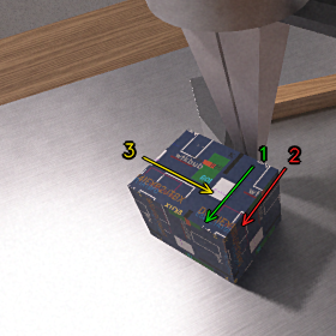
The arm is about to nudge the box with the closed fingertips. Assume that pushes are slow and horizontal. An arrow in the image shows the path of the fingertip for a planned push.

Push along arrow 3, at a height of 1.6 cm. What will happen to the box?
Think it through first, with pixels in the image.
The push goes from (143, 157) to (211, 192).
In the image, it goes mostly right.
The center of mass is at (210, 204). Projected to the push's height, it's at (213, 213).
The push's line passes above the center of mass.
Pushing right, above the center of mass, turns it clockwise.
Answer: It slides, and turns clockwise by about 10° (seen from above).
